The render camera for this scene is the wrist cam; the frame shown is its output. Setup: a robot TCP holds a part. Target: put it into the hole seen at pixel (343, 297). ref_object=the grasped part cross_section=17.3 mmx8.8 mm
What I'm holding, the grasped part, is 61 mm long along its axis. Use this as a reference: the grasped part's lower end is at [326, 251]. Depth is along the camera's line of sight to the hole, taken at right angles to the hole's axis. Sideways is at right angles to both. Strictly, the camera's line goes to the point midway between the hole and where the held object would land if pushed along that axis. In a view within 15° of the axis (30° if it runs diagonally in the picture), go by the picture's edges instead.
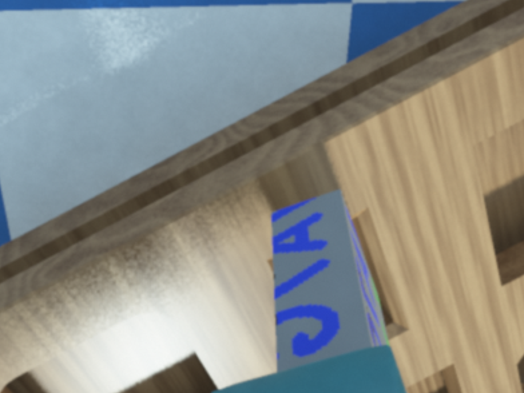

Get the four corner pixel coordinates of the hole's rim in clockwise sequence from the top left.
[280, 263], [361, 220], [398, 327], [326, 364]

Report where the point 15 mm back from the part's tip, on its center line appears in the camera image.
[337, 329]

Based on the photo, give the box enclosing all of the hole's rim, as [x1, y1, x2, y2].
[280, 220, 398, 364]

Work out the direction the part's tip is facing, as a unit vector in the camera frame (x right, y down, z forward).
[0.02, -0.65, 0.76]

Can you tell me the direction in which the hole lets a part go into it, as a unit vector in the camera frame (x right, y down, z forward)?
[-0.26, -0.53, 0.81]

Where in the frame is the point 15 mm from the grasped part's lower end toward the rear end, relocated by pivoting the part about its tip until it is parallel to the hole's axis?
[375, 312]

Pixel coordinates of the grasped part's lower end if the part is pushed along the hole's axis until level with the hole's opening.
[308, 228]

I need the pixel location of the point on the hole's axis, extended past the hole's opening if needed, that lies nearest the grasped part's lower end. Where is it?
[362, 322]

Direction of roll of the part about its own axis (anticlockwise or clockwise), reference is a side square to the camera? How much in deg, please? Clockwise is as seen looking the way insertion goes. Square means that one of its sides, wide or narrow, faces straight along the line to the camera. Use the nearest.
Anticlockwise, 11 degrees

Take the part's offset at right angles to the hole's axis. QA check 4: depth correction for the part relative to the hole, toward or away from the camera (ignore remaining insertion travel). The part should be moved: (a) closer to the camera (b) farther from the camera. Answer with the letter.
b

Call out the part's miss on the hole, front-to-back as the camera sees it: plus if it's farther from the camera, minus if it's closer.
-13.6 mm

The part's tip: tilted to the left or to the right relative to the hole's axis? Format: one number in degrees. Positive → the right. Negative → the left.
17

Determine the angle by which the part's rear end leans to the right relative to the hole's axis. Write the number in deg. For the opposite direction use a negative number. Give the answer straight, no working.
-17
